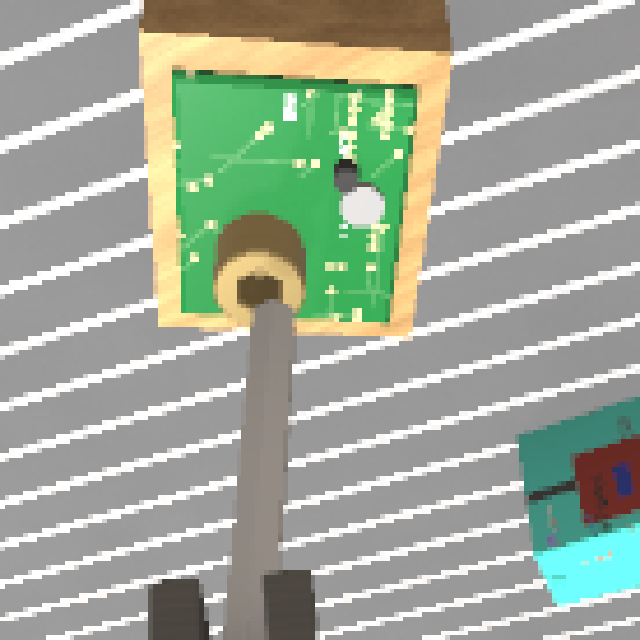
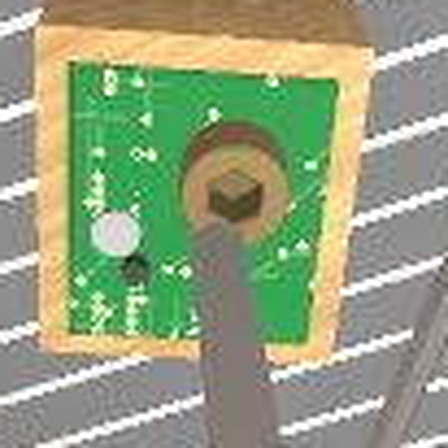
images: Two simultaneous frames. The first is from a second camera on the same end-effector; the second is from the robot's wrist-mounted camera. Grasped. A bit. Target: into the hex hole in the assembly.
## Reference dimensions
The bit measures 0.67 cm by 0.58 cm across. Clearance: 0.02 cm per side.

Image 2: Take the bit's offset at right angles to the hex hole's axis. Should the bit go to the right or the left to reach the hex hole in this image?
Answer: The right

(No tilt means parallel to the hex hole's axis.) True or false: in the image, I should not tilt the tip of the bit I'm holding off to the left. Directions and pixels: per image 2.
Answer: True

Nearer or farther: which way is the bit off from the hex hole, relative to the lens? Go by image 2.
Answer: Farther

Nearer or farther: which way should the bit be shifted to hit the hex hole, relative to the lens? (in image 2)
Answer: Nearer
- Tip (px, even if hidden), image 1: (274, 316)
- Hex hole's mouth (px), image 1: (259, 292)
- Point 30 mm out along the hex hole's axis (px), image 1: (257, 438)
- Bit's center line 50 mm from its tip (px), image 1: (252, 598)
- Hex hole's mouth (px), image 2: (235, 199)
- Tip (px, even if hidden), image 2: (216, 245)
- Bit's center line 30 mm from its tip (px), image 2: (236, 383)
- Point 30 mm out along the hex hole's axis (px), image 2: (243, 325)
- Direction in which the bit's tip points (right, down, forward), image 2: [-0.09, -0.48, 0.87]
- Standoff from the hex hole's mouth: 8.1 mm
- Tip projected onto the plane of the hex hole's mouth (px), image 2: (215, 215)
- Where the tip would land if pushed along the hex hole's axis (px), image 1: (275, 279)

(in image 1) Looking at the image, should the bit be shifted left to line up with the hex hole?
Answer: Yes

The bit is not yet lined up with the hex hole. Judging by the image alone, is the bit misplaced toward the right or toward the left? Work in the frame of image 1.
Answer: Toward the right
